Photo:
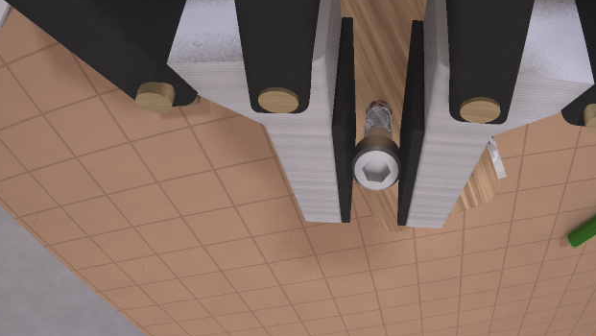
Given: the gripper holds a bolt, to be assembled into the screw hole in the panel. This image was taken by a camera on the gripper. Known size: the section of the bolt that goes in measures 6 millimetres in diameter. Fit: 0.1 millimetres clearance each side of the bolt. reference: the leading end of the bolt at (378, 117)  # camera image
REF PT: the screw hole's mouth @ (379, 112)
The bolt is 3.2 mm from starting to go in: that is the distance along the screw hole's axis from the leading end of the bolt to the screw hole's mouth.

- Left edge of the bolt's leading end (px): (366, 116)
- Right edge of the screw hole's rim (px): (392, 113)
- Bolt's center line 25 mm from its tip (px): (376, 166)
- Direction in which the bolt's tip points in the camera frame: [0.08, -0.58, 0.81]
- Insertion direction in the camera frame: [0.08, -0.59, 0.81]
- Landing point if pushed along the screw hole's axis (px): (379, 112)

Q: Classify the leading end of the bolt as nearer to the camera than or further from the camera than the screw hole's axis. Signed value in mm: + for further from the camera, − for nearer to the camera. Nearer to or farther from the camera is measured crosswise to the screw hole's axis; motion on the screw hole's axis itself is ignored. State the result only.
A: 0.0

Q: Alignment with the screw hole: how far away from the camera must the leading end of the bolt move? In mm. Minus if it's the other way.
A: 0.0
